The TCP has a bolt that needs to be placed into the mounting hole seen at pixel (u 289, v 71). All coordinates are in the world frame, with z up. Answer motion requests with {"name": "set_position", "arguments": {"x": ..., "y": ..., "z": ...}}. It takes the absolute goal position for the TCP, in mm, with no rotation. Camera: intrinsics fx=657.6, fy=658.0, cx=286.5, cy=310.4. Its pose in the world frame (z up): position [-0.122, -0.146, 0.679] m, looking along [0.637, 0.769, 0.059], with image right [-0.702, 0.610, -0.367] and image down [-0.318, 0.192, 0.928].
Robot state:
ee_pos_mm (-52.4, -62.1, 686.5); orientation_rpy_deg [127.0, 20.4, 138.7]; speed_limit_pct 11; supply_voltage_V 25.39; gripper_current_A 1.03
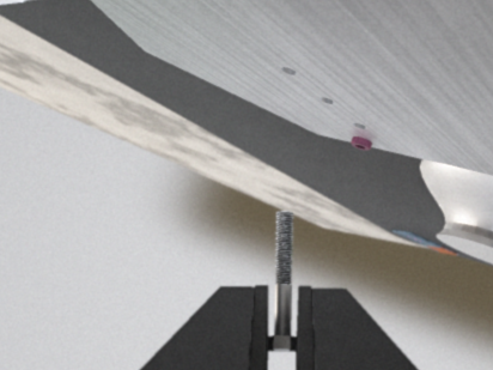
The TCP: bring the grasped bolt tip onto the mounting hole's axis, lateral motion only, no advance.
{"name": "set_position", "arguments": {"x": -35.1, "y": -54.6, "z": 687.9}}
